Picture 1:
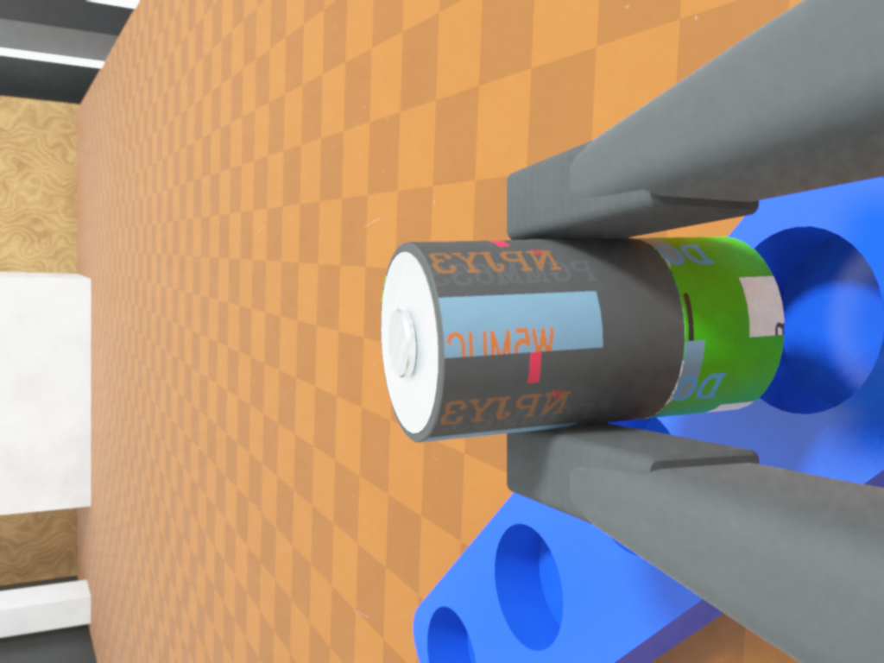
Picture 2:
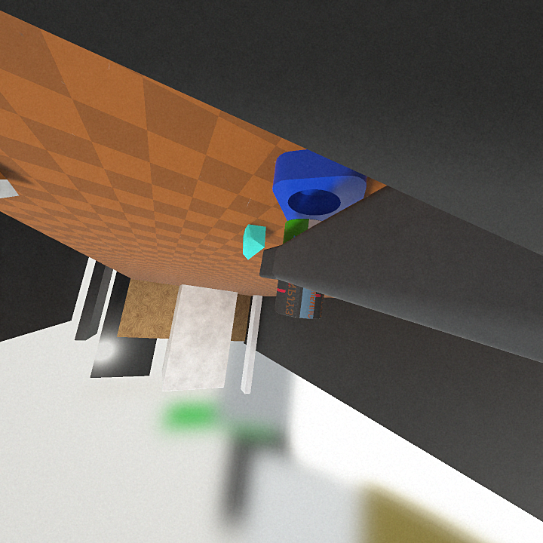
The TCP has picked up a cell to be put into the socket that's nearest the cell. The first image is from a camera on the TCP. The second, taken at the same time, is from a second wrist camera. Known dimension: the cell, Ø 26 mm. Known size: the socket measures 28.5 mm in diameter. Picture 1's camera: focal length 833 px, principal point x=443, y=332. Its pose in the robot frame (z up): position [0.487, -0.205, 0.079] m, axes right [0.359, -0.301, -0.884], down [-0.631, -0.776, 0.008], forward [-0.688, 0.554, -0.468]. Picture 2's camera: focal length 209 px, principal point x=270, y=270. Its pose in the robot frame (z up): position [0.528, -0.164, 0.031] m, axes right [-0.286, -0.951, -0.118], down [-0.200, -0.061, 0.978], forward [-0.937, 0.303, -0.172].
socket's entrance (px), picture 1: x=796, y=320
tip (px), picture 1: x=723, y=323
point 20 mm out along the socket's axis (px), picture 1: x=699, y=320
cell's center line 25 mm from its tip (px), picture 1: x=576, y=332
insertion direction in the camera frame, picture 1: [0.88, -0.01, 0.47]
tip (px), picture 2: x=308, y=225
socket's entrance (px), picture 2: x=313, y=203
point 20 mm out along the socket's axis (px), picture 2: x=310, y=238
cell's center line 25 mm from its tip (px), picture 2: x=302, y=269
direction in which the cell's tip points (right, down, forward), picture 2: [0.13, -0.99, 0.03]
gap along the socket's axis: 11.0 mm
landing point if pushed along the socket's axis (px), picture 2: x=310, y=207
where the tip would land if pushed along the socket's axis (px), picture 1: x=774, y=323

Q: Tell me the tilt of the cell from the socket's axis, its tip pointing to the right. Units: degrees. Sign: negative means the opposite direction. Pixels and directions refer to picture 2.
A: 2

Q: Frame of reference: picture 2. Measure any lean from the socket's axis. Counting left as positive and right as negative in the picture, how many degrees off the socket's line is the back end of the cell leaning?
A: 2°

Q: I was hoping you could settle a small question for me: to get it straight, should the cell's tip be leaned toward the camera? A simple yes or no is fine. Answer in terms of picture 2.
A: No

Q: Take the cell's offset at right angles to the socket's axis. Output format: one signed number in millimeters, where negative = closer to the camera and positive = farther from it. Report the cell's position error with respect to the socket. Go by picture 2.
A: 3.7

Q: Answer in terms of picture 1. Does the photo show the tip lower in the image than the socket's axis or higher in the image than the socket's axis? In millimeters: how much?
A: 0.4 mm lower

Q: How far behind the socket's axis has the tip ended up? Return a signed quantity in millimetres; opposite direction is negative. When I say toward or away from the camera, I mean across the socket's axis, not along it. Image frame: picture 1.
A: 4.1

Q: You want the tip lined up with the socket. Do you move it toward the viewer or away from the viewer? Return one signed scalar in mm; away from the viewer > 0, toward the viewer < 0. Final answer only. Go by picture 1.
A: -4.1
